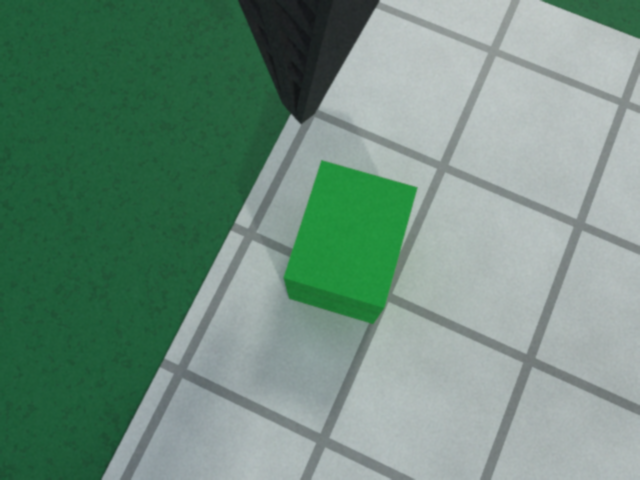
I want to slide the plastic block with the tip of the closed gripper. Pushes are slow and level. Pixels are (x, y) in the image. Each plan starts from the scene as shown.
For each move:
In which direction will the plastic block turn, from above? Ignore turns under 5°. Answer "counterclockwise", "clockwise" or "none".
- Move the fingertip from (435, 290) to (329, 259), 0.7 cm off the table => clockwise
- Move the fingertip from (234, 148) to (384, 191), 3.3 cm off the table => clockwise
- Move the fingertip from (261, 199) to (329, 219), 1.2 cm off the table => clockwise
